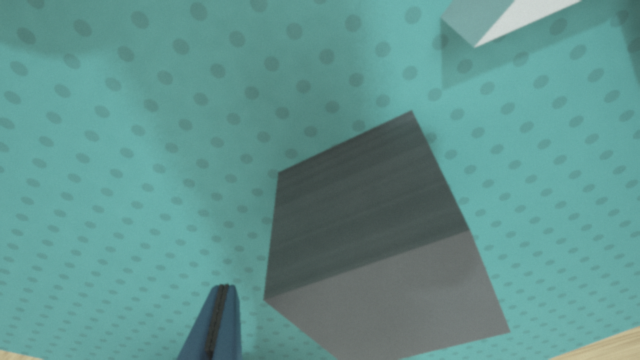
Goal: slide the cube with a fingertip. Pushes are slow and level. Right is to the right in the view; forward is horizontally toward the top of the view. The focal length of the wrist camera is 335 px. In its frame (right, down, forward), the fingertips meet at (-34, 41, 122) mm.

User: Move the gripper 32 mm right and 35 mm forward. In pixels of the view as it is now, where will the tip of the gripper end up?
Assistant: (314, 223)

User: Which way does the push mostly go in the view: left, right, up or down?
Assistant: right

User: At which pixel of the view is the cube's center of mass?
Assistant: (381, 243)

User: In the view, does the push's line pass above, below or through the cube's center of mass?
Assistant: Above it

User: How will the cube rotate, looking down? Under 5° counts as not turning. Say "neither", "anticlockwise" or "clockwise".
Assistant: clockwise

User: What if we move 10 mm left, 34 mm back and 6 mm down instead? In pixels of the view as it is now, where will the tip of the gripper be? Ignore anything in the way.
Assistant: (220, 321)
